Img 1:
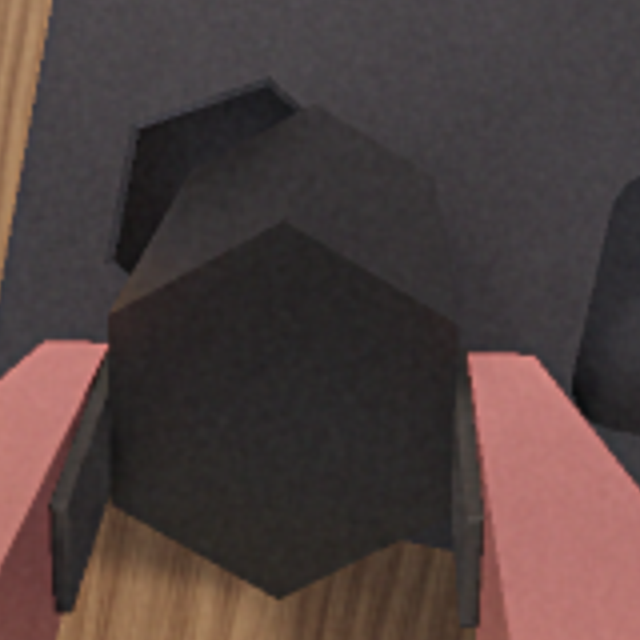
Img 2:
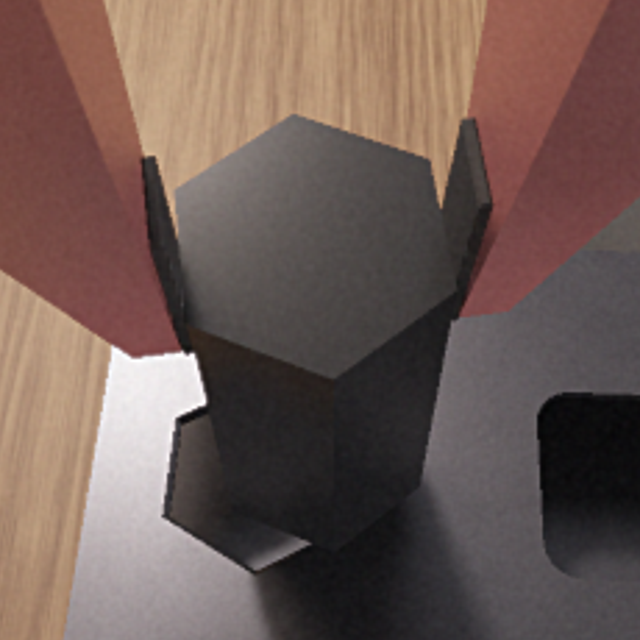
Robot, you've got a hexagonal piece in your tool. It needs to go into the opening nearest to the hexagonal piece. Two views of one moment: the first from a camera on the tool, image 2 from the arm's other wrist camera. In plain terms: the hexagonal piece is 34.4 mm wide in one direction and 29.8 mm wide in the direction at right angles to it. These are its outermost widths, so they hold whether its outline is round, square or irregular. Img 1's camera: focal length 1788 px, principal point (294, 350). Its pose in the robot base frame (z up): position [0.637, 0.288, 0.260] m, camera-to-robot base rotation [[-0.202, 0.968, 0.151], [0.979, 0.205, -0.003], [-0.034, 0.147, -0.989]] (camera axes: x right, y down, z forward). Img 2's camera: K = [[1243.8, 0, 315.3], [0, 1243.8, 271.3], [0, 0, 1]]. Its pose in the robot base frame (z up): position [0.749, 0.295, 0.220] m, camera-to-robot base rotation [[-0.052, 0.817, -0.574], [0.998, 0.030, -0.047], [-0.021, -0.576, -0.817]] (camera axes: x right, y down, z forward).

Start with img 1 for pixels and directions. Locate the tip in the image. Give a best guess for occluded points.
(311, 243)

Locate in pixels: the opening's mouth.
(240, 220)

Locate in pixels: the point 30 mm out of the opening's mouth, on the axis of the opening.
(223, 240)

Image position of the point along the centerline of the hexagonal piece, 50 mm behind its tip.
(291, 355)

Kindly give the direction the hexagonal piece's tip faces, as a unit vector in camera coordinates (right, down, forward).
[0.05, -0.27, 0.96]

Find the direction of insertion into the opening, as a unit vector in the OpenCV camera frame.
[0.03, -0.15, 0.99]

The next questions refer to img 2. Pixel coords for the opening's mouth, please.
(263, 469)

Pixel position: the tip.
(319, 447)

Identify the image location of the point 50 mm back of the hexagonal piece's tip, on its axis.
(314, 313)

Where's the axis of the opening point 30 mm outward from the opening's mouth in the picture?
(252, 379)

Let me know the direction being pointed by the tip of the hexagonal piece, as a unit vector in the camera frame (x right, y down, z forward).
[0.01, 0.46, 0.89]

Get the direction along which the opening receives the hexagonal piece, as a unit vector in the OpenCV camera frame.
[0.02, 0.58, 0.82]

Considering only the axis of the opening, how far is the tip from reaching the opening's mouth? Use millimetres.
9.1 mm

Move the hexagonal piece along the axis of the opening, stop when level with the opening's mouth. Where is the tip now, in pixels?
(320, 472)

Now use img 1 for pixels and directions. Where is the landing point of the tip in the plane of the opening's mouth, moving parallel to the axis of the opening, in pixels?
(313, 236)

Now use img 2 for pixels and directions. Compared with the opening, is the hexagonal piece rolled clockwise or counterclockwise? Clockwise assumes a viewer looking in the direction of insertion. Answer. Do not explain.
Counterclockwise

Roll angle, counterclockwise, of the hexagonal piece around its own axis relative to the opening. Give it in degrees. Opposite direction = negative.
10.5

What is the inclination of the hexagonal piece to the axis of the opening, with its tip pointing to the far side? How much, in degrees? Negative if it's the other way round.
7.5

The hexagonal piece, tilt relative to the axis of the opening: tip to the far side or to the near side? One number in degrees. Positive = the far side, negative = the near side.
7.5

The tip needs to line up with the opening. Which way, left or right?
Left

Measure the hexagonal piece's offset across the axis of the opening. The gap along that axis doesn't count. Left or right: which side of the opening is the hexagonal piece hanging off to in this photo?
right

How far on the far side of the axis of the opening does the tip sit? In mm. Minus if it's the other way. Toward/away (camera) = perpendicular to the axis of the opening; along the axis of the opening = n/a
-1.5

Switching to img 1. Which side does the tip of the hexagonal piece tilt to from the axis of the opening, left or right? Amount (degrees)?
Right, 0.8 degrees

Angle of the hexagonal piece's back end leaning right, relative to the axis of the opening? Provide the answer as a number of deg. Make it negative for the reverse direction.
-0.8

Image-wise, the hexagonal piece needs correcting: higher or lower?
Higher
